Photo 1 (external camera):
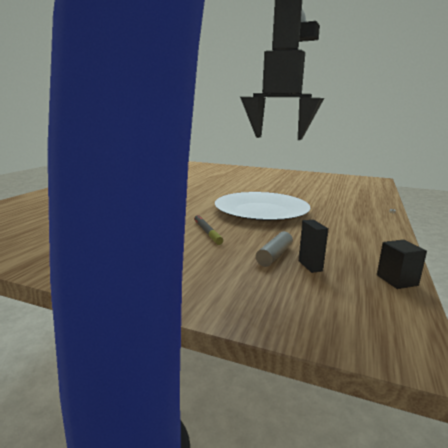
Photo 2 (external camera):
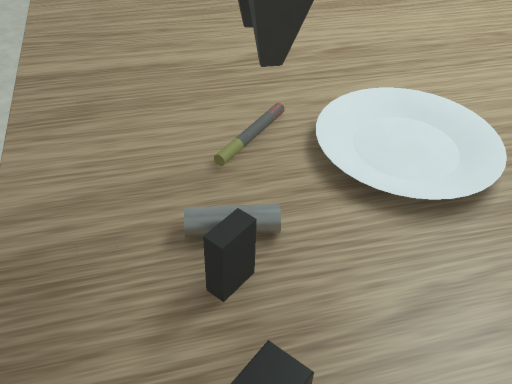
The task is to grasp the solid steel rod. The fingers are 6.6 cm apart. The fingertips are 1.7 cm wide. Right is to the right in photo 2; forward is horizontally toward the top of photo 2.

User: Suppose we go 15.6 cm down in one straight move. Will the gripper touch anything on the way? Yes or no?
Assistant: No
